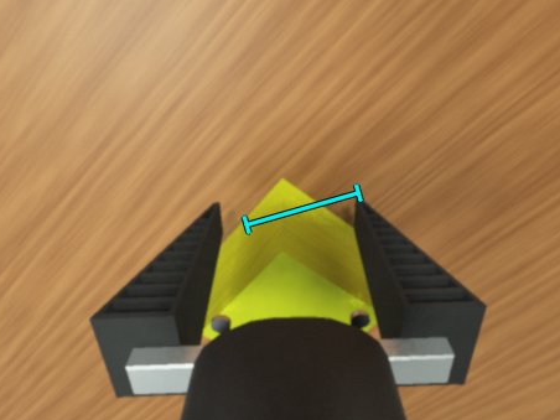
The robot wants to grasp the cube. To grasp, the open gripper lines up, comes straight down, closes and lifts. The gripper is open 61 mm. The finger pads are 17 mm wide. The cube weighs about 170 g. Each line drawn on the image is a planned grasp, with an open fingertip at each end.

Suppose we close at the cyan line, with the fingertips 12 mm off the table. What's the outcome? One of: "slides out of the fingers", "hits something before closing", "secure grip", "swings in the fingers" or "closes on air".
hits something before closing
